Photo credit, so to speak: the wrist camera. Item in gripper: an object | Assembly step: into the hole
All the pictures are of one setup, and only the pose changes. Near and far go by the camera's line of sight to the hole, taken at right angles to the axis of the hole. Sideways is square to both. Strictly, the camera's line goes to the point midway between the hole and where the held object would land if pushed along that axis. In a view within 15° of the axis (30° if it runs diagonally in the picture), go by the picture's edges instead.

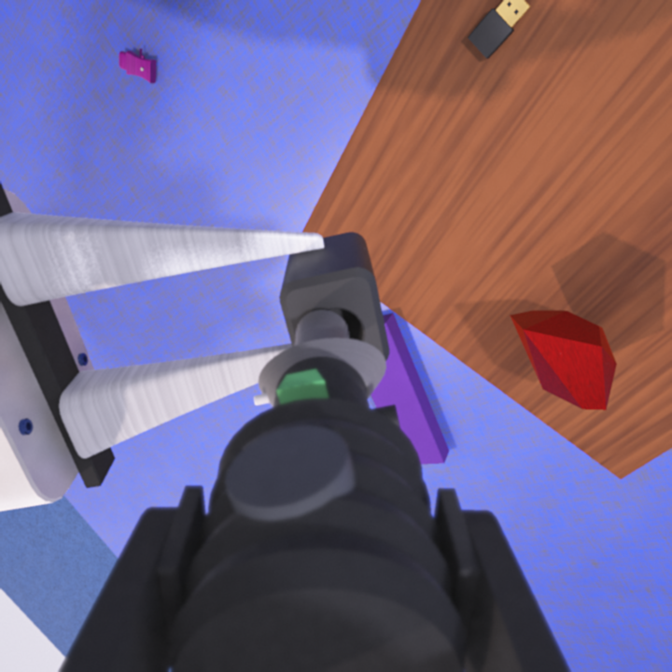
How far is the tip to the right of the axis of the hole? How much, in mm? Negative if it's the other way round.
-3.9
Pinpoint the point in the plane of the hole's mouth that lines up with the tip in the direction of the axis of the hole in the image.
(322, 329)

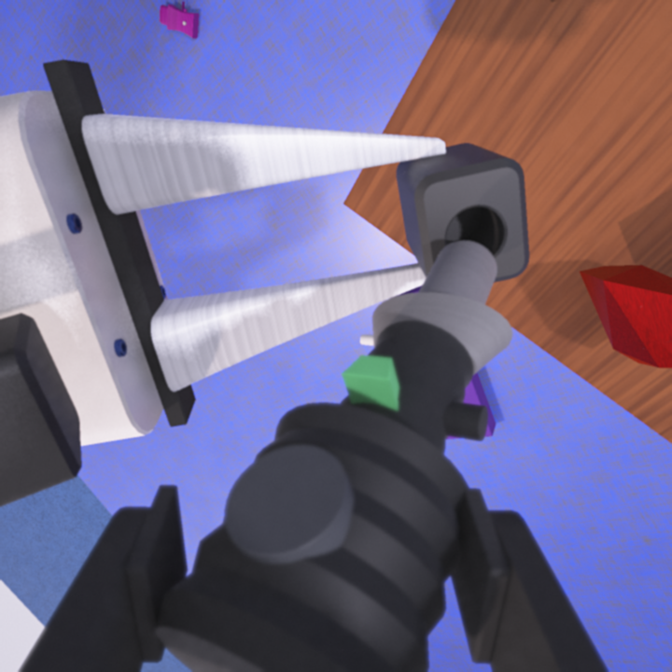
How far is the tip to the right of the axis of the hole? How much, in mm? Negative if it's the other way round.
-4.0
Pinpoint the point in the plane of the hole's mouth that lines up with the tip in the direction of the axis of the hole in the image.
(458, 253)

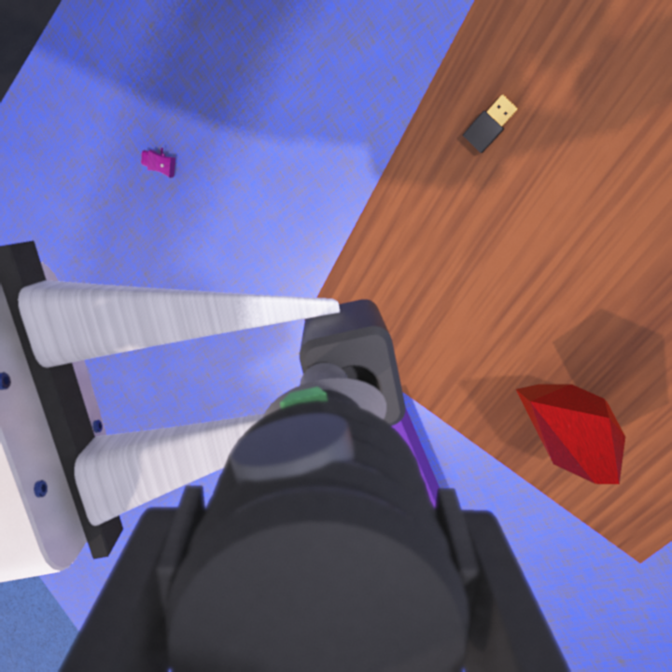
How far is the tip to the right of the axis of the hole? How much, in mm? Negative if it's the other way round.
-8.1
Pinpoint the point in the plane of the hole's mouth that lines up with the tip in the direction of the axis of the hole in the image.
(324, 384)

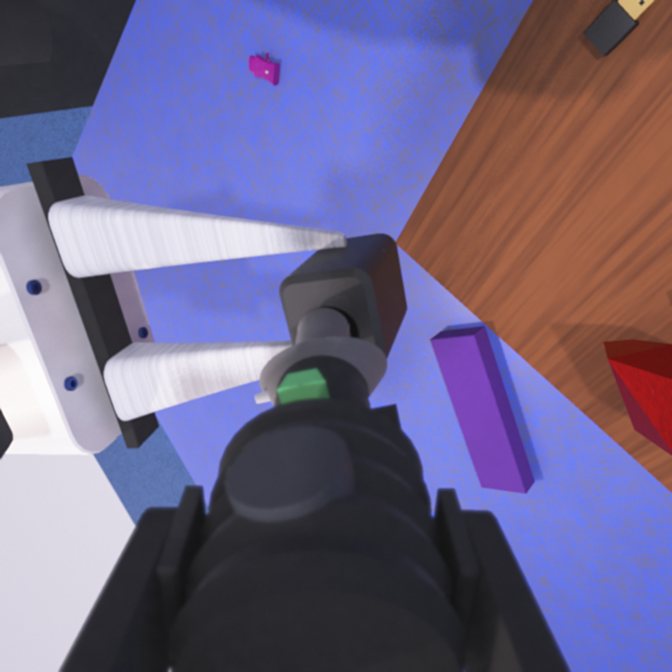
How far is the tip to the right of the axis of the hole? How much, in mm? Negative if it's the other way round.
-1.7
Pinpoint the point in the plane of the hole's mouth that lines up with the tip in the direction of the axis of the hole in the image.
(325, 328)

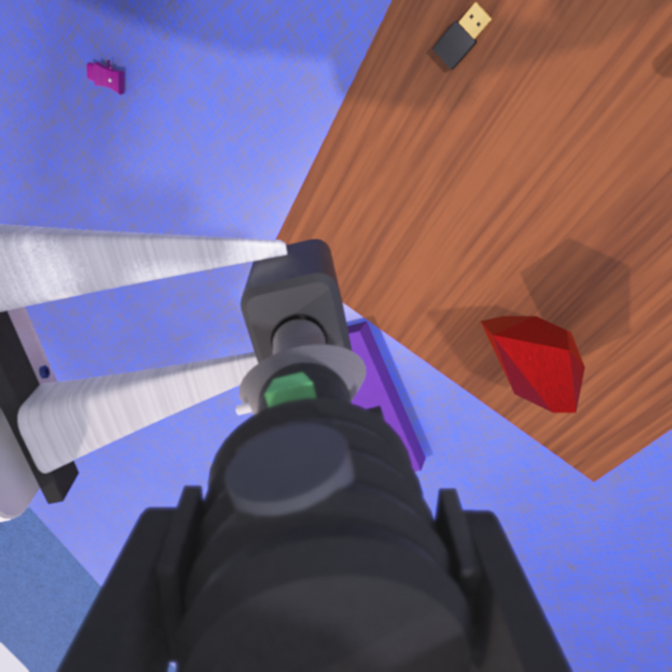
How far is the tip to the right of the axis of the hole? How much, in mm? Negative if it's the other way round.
-0.1
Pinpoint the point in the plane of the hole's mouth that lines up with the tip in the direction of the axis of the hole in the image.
(299, 340)

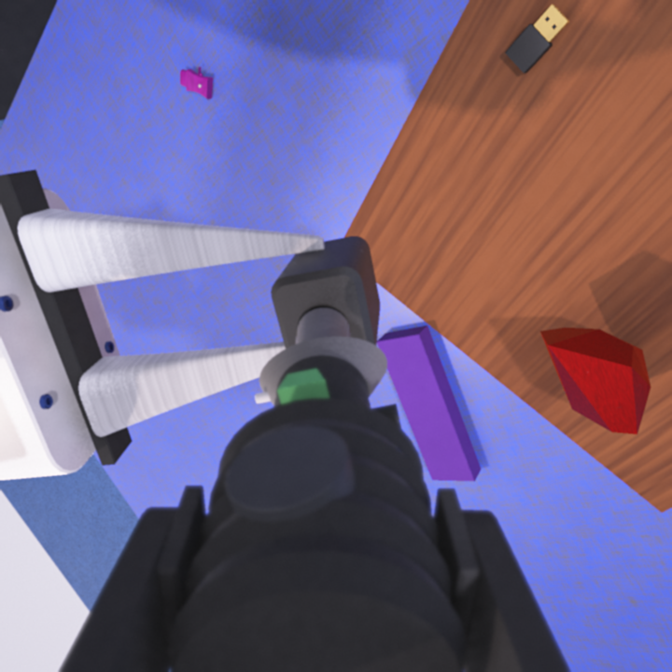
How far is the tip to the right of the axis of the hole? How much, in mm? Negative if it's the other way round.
0.0
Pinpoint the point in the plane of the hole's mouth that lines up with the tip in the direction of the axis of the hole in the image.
(328, 318)

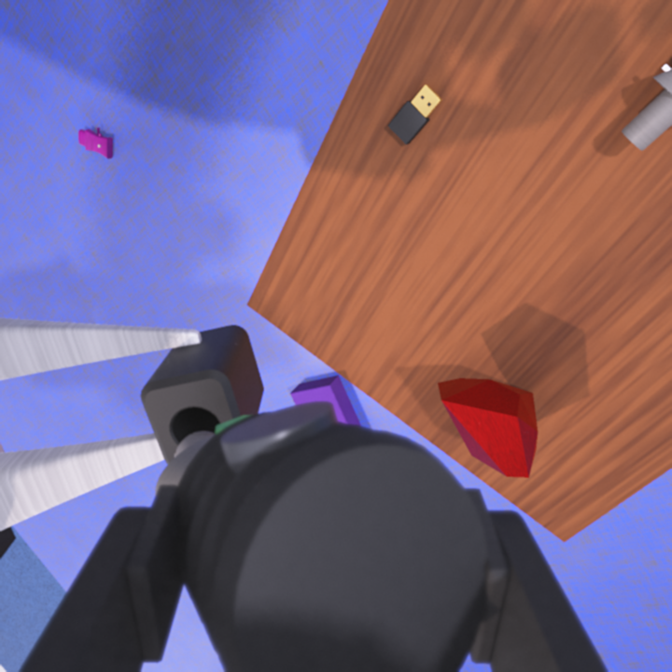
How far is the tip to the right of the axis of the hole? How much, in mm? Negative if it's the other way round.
4.1
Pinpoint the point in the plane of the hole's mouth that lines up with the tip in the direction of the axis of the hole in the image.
(211, 430)
